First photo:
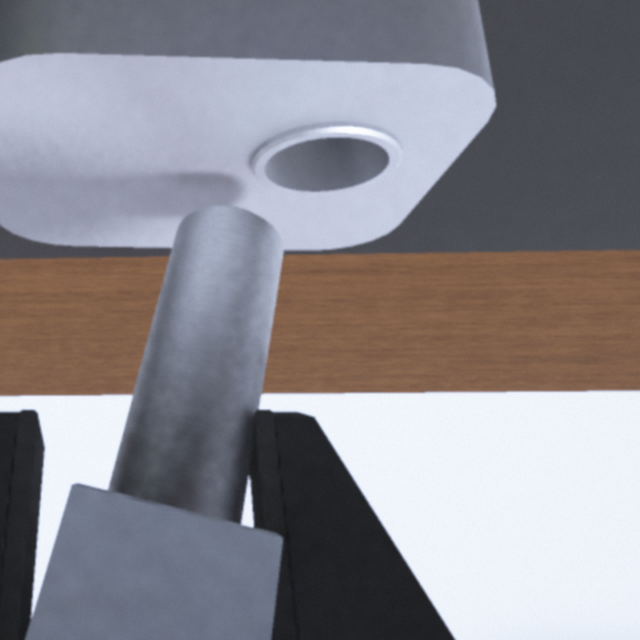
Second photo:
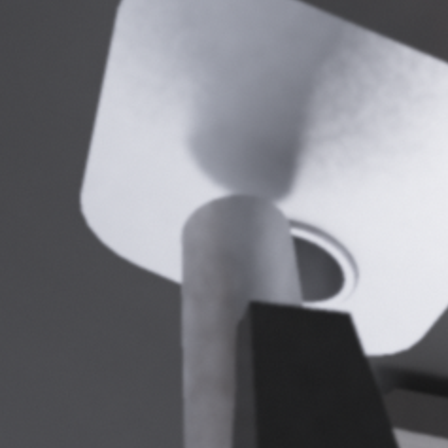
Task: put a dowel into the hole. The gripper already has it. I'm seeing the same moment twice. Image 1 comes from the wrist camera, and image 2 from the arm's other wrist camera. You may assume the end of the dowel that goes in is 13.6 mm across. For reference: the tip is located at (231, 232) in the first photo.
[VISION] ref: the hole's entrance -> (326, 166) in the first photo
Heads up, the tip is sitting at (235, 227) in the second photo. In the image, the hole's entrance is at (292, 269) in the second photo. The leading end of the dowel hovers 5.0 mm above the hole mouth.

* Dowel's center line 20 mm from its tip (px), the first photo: (203, 364)
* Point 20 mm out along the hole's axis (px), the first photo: (340, 328)
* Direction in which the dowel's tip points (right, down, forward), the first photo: [0.22, -0.73, 0.65]
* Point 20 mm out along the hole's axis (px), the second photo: (248, 394)
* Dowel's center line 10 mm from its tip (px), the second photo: (240, 284)
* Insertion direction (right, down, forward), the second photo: [0.29, -0.69, 0.66]
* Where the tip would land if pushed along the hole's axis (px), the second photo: (247, 198)
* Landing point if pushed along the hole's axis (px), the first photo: (230, 196)
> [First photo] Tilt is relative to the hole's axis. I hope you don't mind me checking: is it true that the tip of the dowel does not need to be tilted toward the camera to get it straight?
No
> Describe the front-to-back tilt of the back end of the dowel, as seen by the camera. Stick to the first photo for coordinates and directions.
Leaning toward the camera
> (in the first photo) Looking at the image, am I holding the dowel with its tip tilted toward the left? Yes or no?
No
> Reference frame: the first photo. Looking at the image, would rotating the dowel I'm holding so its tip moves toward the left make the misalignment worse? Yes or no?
No
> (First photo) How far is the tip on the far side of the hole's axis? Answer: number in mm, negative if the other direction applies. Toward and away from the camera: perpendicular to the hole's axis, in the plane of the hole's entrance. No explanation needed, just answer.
7.0
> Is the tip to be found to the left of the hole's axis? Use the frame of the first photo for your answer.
Yes
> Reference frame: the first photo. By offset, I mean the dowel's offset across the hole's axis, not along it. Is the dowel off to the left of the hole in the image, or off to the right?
It's off to the left.
